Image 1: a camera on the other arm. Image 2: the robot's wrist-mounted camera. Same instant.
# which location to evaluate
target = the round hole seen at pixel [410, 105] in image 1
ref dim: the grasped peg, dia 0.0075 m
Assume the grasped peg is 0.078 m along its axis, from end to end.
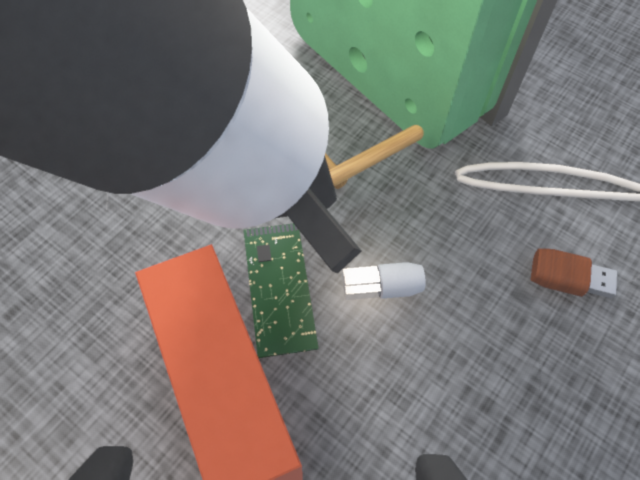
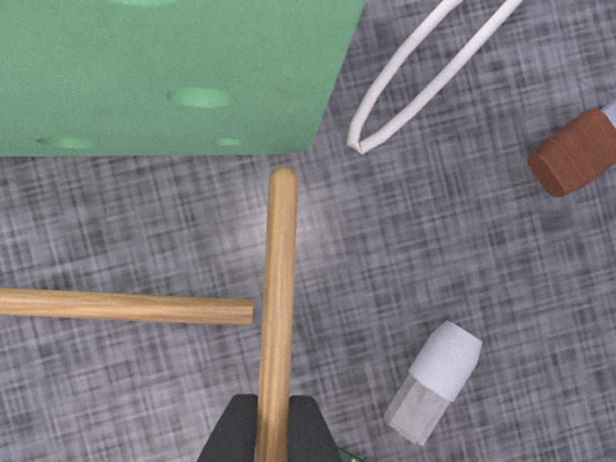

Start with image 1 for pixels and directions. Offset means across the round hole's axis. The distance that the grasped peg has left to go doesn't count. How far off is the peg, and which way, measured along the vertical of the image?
12.2 mm toward the bottom
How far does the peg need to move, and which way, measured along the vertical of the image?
12.2 mm toward the top
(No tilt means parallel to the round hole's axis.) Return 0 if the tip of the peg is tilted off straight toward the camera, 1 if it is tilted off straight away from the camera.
1
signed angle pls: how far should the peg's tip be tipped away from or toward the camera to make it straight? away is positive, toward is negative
-2°
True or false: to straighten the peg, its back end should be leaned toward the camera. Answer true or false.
false
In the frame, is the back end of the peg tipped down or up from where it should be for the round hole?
up
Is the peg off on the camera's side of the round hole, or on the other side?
the camera's side
